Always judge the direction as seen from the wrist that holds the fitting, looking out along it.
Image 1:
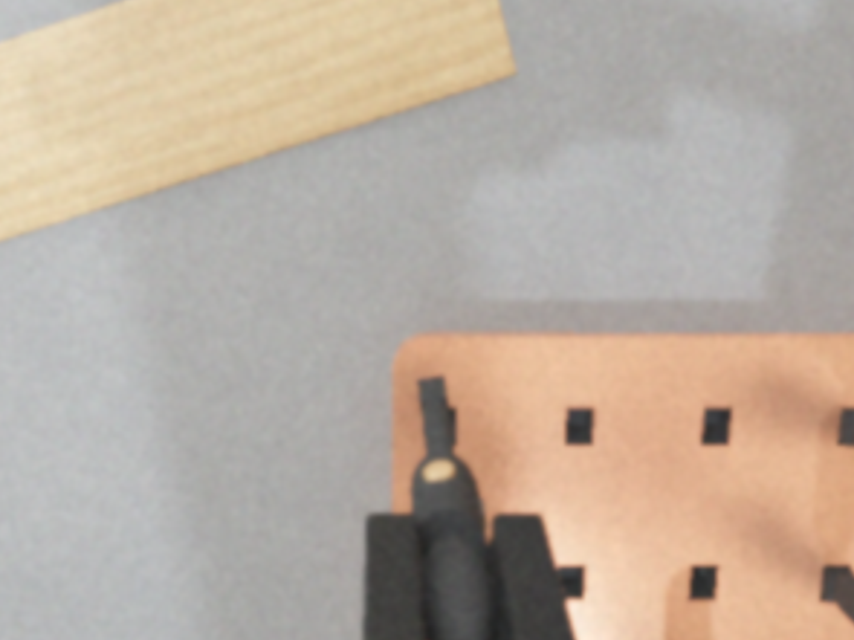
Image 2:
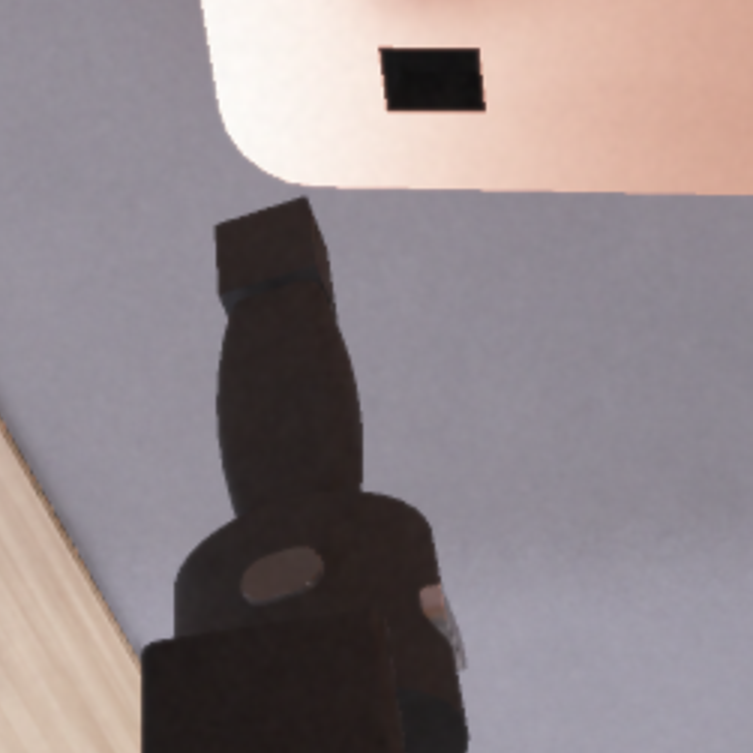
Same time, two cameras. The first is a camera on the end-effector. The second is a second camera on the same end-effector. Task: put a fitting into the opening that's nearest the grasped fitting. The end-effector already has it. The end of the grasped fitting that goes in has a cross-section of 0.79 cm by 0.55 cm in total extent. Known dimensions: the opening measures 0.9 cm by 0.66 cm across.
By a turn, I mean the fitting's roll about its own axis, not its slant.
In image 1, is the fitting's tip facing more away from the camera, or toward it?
Away
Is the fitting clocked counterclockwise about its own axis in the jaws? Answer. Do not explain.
Yes
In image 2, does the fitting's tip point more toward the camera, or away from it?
Away
